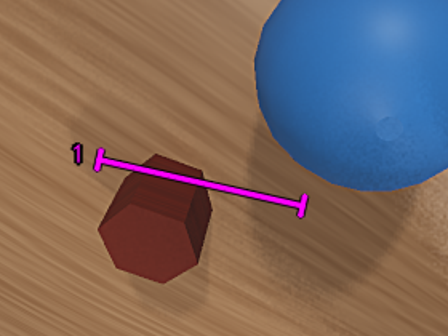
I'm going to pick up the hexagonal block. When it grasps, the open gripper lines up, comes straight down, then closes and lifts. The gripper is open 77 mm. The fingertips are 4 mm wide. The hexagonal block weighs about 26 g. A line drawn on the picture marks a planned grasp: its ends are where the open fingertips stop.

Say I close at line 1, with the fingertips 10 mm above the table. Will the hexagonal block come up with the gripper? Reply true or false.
false
